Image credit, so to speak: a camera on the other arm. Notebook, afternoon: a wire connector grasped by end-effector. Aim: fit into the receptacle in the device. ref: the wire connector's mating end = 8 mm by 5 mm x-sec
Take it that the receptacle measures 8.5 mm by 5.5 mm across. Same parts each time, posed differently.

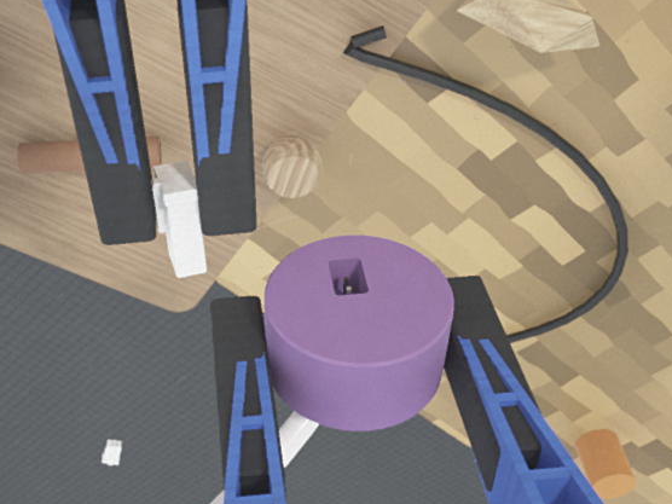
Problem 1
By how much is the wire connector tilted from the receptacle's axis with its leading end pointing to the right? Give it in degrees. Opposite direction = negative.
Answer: 1.4
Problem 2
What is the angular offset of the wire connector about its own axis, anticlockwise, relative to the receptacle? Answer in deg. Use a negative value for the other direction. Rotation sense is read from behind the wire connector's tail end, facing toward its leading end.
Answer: 10.1
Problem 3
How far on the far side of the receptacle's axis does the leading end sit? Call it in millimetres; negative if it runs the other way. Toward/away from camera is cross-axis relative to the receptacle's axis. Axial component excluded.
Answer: 4
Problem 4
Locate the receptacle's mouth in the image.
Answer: (347, 276)
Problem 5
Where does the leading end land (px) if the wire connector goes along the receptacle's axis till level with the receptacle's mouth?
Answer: (188, 265)
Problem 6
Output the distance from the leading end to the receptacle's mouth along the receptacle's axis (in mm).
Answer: 1

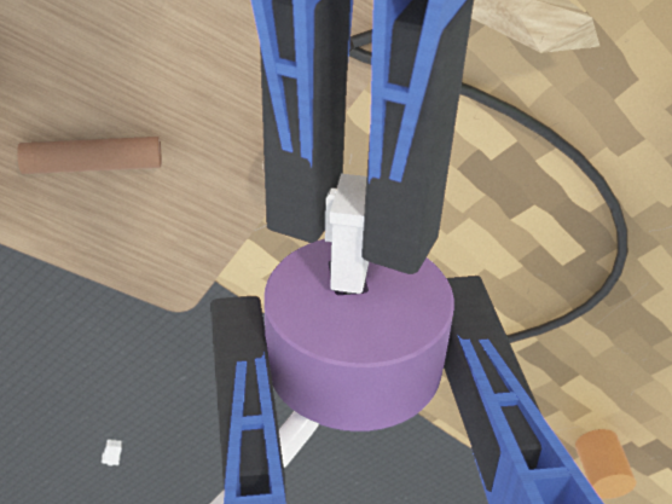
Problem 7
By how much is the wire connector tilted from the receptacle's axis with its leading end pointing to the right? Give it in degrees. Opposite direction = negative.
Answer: 0.0
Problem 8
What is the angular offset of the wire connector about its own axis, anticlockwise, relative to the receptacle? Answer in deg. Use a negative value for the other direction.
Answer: -19.0
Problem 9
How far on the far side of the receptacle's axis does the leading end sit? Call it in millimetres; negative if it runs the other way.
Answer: -1
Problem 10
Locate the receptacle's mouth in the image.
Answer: (347, 276)
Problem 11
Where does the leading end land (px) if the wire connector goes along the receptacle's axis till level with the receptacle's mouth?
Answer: (349, 282)
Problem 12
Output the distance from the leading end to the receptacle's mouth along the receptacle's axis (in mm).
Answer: 2

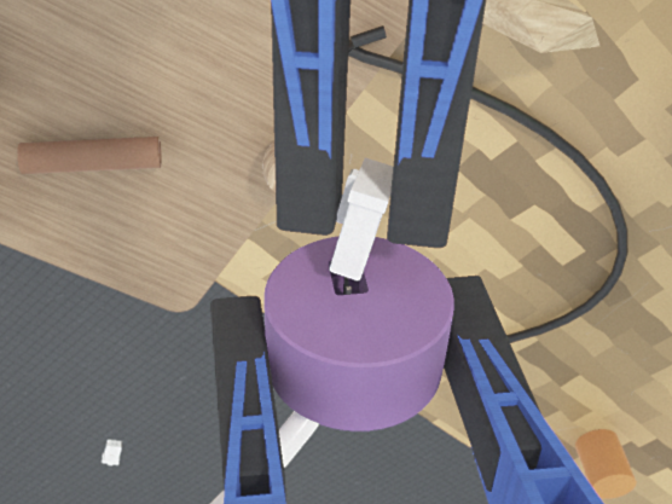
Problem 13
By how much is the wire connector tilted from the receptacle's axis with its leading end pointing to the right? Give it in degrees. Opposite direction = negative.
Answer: -11.3
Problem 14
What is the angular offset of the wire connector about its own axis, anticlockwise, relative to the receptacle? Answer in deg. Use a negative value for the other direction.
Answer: -23.0
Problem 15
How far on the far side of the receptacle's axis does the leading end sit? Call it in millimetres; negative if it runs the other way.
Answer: 0
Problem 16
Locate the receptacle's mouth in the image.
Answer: (347, 276)
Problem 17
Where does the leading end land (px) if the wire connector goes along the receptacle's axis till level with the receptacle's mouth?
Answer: (348, 277)
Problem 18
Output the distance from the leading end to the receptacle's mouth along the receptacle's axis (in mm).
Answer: 3
